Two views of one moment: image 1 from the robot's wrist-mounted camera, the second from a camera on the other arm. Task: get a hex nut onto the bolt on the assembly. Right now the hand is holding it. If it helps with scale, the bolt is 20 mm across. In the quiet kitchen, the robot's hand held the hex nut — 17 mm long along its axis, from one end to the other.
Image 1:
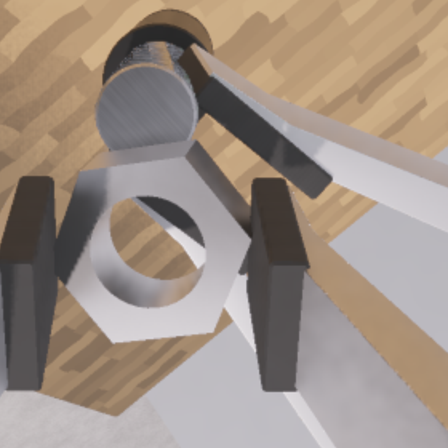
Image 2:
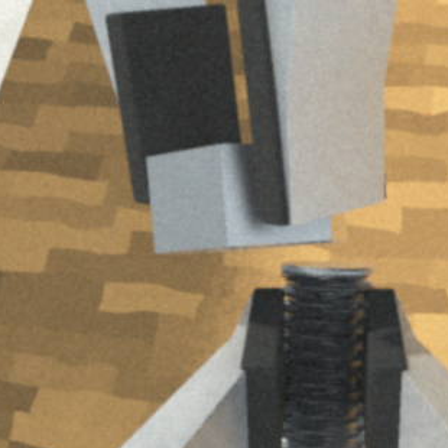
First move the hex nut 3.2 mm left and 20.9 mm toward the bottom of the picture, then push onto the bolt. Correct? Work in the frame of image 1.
No. That move goes the wrong way. Swing the hex nut's tail end 7° right, pivoting on its leading end. Shift the hex nut 3.2 mm left and 20.9 mm toward the top of the picture. Then push it straight on.
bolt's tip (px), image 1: (145, 115)
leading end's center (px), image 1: (162, 228)
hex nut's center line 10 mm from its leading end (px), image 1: (153, 242)
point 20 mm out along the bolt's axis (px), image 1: (139, 130)
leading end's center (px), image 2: (254, 248)
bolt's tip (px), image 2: (327, 264)
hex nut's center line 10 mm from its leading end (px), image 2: (250, 193)
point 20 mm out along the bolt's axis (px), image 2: (331, 162)
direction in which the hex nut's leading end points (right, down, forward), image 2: [0.07, 0.99, 0.14]
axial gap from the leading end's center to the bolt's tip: 3.8 mm
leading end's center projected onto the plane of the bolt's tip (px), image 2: (254, 268)
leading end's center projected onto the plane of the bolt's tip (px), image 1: (163, 223)
